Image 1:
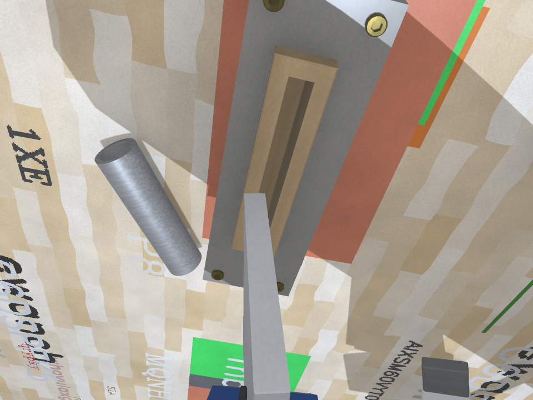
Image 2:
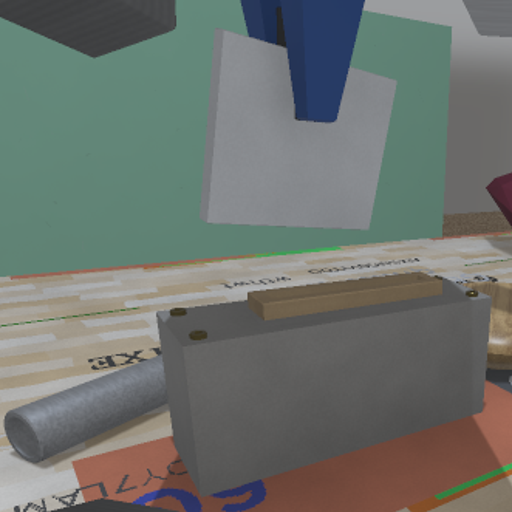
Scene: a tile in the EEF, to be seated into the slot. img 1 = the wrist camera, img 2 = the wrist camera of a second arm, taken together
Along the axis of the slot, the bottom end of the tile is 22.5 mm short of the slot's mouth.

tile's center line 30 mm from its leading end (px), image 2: [306, 128]
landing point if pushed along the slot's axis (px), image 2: [296, 292]
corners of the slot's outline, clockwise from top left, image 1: [288, 76], [314, 82], [264, 247], [245, 243]
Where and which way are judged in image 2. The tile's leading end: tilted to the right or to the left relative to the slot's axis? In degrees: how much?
left, 10°
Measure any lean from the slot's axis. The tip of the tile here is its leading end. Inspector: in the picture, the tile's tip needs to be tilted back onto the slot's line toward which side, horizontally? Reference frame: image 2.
Right
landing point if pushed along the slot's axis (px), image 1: [259, 225]
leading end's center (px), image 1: [252, 281]
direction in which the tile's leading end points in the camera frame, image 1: [-0.07, -0.56, 0.83]
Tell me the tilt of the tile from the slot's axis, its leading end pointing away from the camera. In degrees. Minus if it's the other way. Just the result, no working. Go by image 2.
+3
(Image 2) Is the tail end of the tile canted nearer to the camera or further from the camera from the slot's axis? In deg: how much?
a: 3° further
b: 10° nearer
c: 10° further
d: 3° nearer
d
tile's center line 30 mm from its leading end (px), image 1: [258, 381]
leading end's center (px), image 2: [293, 224]
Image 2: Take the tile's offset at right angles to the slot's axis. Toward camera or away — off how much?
8.1 mm toward the camera.
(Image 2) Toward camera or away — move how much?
8.1 mm away from the camera.
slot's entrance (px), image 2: [351, 285]
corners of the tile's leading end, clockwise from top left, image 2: [199, 218], [360, 226], [368, 230], [207, 223]
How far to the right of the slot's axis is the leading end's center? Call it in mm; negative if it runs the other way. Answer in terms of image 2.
-18.8
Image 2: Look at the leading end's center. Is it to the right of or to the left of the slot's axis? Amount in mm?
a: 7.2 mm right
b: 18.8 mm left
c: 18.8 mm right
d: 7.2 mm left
b
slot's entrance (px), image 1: [274, 176]
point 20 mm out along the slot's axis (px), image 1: [269, 224]
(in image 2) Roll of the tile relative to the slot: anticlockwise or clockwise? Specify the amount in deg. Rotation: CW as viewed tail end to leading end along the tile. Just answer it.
anticlockwise, 10°
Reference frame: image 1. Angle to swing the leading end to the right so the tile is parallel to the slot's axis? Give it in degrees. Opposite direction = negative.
+8
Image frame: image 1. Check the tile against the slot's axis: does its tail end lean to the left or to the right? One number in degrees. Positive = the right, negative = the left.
+8
